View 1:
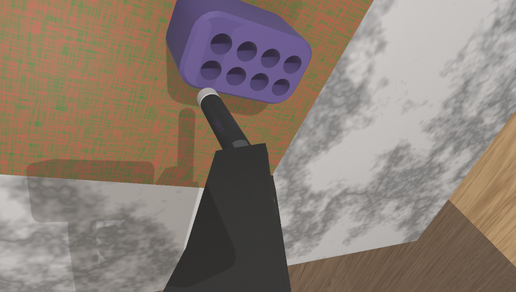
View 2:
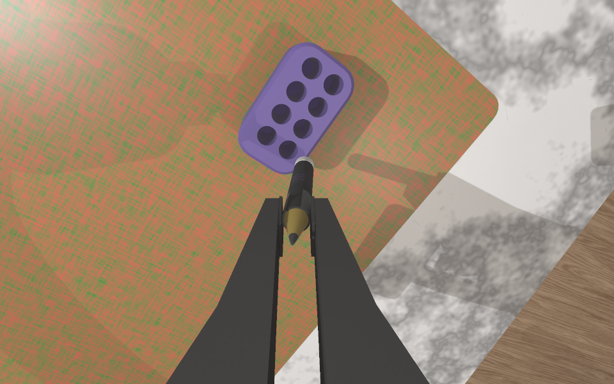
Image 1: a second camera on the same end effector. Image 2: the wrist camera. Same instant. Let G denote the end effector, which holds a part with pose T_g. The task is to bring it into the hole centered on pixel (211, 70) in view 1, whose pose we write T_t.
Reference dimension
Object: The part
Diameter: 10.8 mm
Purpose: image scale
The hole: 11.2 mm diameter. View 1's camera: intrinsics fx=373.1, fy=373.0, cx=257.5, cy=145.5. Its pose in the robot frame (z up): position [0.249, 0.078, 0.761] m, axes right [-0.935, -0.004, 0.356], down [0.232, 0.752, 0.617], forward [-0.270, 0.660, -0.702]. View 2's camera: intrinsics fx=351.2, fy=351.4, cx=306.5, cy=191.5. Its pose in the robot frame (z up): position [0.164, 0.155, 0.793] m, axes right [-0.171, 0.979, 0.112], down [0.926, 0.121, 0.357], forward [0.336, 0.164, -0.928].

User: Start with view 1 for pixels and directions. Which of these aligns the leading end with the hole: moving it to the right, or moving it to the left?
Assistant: Right
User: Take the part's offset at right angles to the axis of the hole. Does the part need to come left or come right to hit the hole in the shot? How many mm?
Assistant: Right, 8.1 mm
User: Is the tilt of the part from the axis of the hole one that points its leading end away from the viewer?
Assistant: Yes
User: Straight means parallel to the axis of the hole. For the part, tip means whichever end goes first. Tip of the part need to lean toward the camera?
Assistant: Yes
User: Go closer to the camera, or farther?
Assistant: Closer.
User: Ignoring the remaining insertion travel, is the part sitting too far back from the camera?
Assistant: Yes.
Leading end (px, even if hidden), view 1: (207, 96)
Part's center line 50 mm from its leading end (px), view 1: (236, 146)
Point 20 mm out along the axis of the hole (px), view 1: (222, 90)
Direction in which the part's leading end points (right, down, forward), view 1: [-0.34, -0.50, 0.79]
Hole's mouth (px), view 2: (288, 150)
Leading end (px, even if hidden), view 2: (304, 165)
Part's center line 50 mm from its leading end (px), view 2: (299, 196)
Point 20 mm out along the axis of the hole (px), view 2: (290, 159)
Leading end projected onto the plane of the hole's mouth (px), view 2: (302, 161)
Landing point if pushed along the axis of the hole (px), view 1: (202, 88)
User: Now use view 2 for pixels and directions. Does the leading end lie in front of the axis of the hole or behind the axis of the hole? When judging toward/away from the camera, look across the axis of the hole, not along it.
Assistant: Behind
